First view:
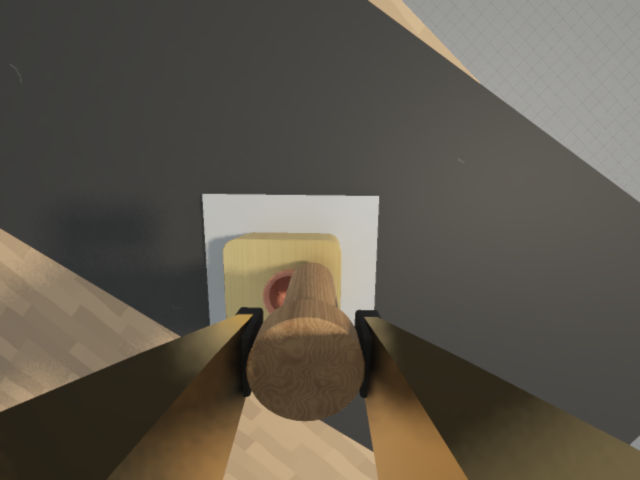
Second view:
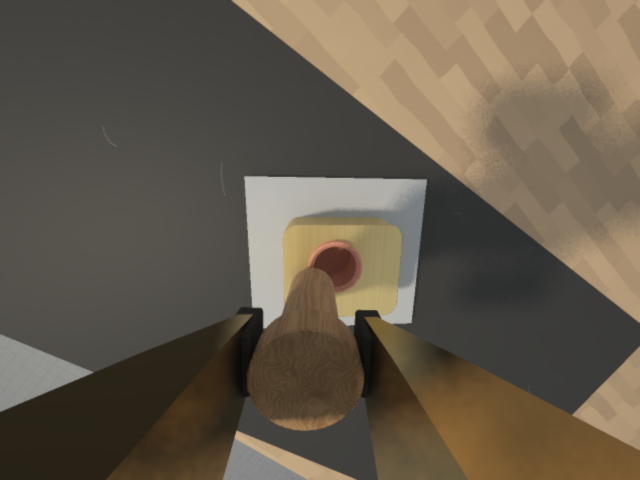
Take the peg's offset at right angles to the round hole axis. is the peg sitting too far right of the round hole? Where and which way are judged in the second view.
no
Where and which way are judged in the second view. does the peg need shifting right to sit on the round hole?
yes
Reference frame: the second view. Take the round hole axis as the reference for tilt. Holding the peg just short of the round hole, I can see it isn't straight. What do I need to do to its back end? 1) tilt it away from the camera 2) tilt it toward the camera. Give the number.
1
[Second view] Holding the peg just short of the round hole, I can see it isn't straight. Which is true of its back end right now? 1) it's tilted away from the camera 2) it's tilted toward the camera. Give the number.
2
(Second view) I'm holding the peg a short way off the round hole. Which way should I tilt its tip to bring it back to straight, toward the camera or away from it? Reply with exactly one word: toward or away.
toward
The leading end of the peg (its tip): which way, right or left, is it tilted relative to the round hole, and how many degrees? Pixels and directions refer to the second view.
Right, 2°
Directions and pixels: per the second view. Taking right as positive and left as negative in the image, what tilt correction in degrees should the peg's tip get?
-2°
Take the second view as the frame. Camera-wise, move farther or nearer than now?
Nearer
